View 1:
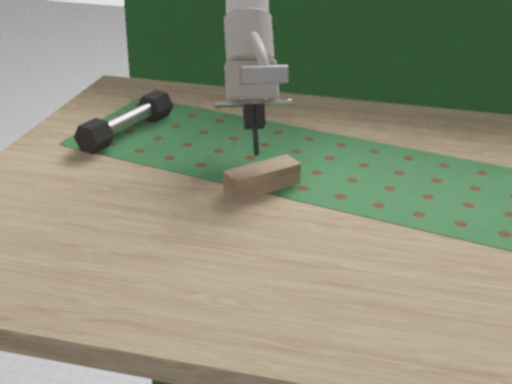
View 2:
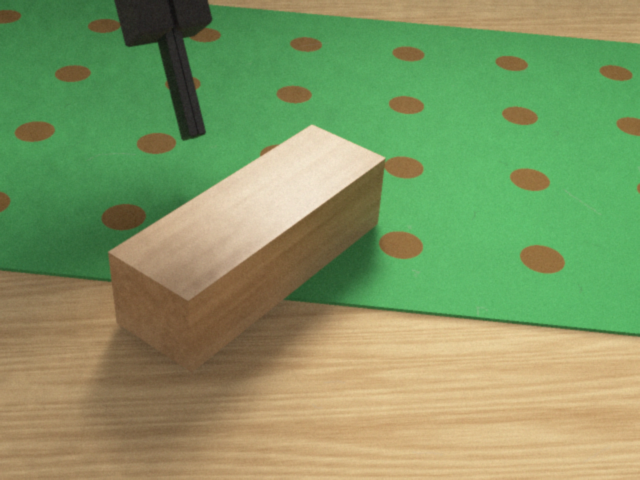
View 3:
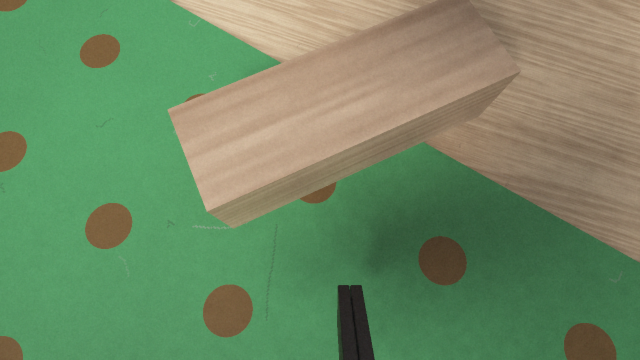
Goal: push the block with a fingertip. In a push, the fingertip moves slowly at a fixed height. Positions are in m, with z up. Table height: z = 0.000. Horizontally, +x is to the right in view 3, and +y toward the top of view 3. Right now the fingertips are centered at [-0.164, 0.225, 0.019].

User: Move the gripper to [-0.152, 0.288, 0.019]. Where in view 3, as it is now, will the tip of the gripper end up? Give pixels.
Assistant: [380, 99]

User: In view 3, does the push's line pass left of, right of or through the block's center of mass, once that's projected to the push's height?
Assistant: Right of it

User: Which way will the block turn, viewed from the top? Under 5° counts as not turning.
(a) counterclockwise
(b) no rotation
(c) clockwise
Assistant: a

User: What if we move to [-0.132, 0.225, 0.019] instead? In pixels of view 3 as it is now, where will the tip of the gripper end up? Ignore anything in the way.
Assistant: [465, 303]

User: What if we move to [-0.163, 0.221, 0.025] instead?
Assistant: [354, 321]
